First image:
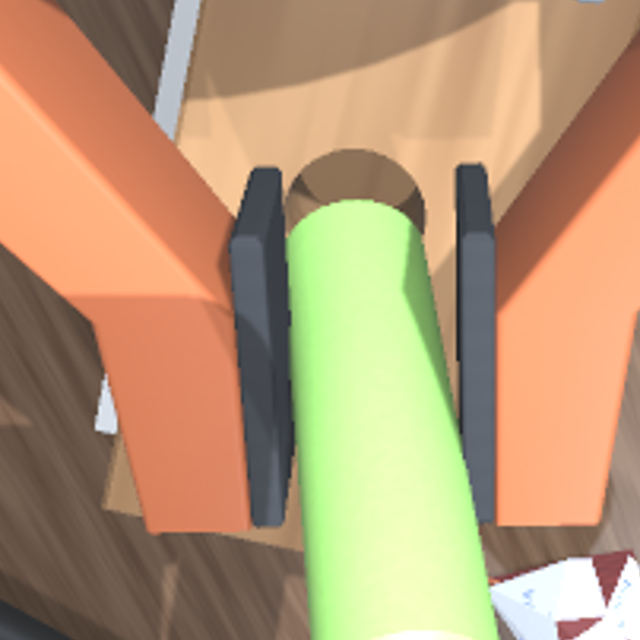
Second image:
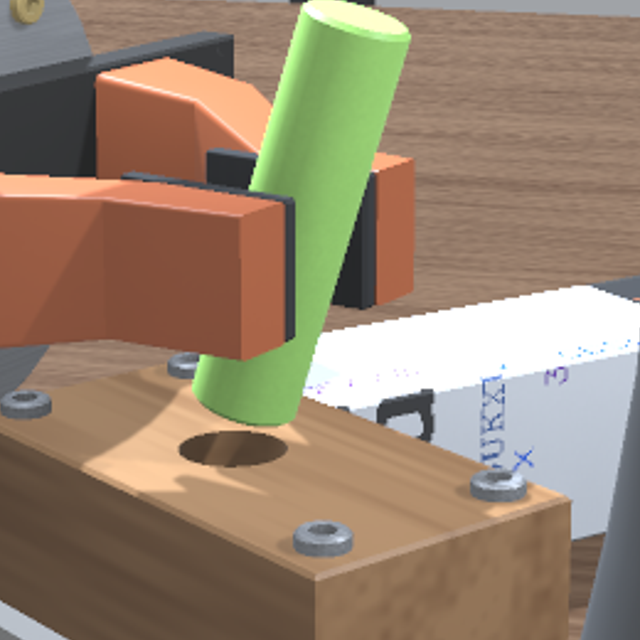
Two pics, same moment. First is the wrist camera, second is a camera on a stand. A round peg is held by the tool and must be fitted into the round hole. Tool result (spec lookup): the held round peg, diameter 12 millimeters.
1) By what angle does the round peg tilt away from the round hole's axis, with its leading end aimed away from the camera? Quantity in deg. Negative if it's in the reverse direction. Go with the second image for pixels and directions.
5
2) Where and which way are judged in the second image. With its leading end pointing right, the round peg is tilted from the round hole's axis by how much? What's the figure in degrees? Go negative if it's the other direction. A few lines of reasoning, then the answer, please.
Leading end at (242, 405)
30 mm back along its center line: (317, 155)
If it were straight, that would be at (239, 139)
The difference has a component of 76.7 px right
At about 9.33 px/mm, that's 76.7 / 9.33 = 8.2 mm
Its back end leans asin(8.2 / 30) = 16° that way, so its leading end points left
Answer: -16
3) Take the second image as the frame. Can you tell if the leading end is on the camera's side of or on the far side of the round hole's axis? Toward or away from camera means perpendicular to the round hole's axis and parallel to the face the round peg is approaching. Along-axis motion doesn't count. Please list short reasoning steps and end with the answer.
The second image: leading end at (242, 405), round hole at (232, 448)
The first image: leading end at (353, 255), round hole at (354, 217)
Let g be the gap along the axis, d the offset away from the second image's camera, and s the offset to the right in the second image
s ≈ 1.1 mm
In the second image it looks 4.7 mm out along the axis: 0.94 g + 0.33 d = 4.7
In the first image it looks 3.1 mm out along the axis: 0.35 g - 0.66 d + 0.66 s = 3.1
Solving: g = 5.3 mm, d = -0.8 mm
Answer: camera's side
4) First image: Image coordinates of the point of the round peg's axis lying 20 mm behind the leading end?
(374, 417)
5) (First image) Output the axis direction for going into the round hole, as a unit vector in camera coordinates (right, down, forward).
[-0.02, -0.46, 0.89]
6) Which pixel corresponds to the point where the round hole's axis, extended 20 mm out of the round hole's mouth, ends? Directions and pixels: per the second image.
(231, 275)
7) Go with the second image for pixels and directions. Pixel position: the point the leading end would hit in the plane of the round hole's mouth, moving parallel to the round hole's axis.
(242, 450)
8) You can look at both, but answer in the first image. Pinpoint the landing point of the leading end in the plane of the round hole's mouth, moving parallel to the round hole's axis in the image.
(355, 232)
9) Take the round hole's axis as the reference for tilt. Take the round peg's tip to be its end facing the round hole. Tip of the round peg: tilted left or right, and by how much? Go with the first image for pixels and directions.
Left by 8°
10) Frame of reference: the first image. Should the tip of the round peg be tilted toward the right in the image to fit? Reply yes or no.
yes
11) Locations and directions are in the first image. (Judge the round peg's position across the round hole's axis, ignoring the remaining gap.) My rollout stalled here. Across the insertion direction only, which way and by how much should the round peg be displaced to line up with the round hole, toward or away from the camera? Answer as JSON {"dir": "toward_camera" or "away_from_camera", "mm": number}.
{"dir": "toward_camera", "mm": 1.4}
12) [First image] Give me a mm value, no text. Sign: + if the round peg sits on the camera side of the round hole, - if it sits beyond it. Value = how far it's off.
-1.4
